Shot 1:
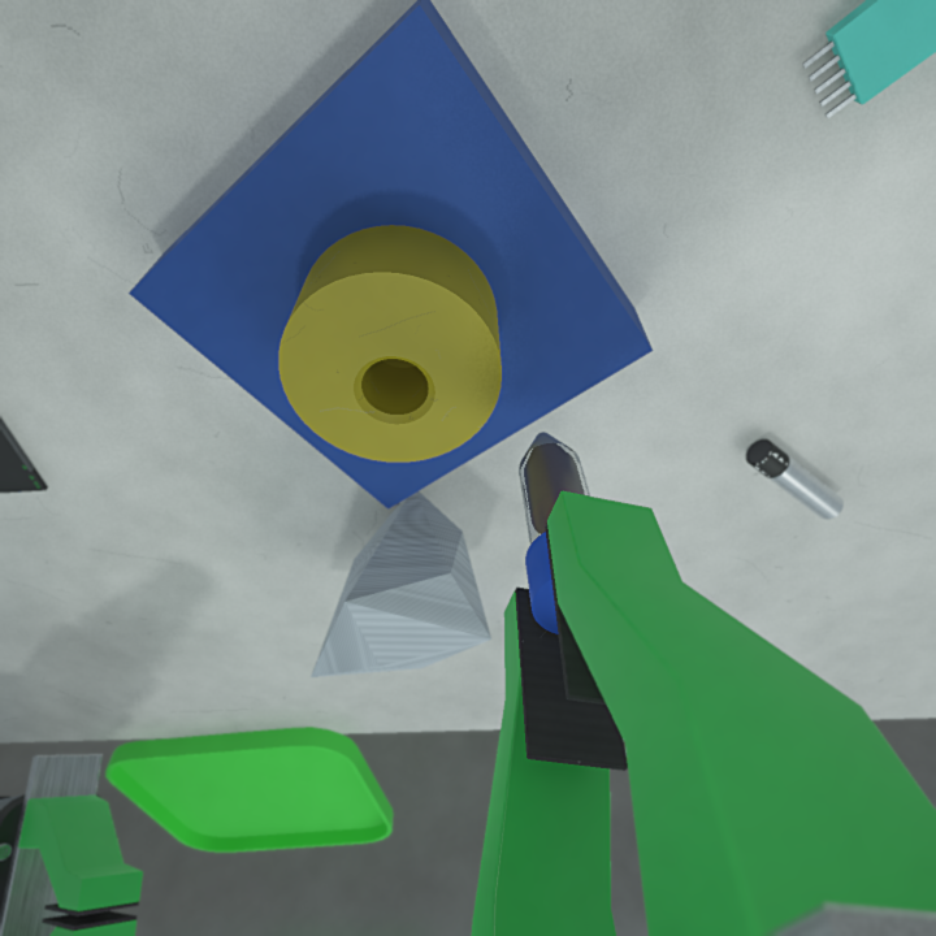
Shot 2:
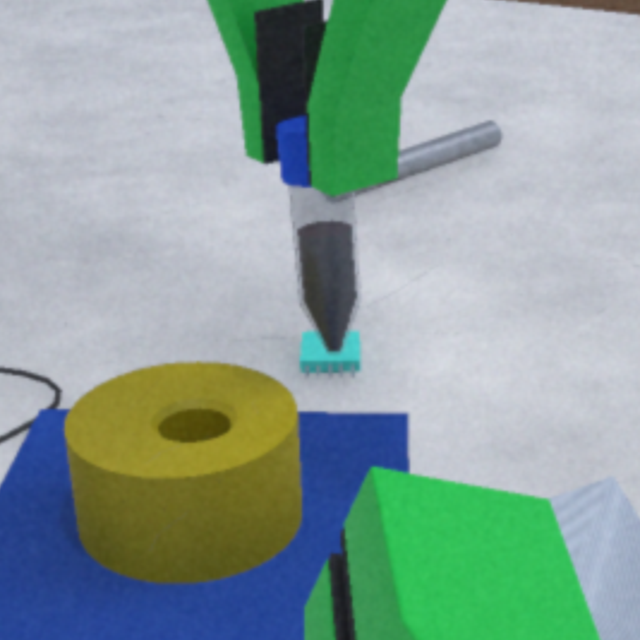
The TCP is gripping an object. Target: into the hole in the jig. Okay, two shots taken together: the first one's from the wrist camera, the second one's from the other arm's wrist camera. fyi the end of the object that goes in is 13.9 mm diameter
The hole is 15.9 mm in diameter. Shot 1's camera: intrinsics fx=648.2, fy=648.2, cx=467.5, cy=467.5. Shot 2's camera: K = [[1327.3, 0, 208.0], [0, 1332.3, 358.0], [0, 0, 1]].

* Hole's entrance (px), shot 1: x=394, y=391
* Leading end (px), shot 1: x=542, y=438
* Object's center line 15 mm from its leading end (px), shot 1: x=551, y=475
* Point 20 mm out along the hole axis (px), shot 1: x=386, y=444
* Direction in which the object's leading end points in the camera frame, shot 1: [-0.03, -0.59, 0.81]
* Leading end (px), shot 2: x=334, y=352
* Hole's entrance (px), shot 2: x=194, y=419
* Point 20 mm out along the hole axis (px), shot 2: x=186, y=336
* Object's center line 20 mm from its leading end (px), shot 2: x=327, y=268
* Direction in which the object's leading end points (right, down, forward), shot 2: [0.11, 0.92, 0.38]
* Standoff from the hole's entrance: 5.4 mm
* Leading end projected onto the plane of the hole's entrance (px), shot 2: x=335, y=373
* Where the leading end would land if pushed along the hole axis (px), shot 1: x=540, y=424
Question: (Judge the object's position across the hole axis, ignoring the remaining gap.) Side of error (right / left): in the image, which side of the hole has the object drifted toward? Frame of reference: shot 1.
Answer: Right
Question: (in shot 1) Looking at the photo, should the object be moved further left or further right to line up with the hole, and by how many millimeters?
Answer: Further left, 34.9 mm
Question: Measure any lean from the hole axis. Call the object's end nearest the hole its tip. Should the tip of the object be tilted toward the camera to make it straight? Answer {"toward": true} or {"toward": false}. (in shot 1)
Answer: {"toward": true}
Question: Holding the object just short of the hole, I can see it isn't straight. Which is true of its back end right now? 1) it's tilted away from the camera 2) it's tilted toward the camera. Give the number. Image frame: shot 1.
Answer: 2
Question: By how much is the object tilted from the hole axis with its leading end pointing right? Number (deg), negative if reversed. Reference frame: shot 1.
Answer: -1
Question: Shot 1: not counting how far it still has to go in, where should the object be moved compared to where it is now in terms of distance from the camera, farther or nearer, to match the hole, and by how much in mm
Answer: nearer, 10.1 mm
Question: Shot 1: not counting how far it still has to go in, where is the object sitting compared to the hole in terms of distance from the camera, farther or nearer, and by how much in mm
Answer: farther, 10.1 mm
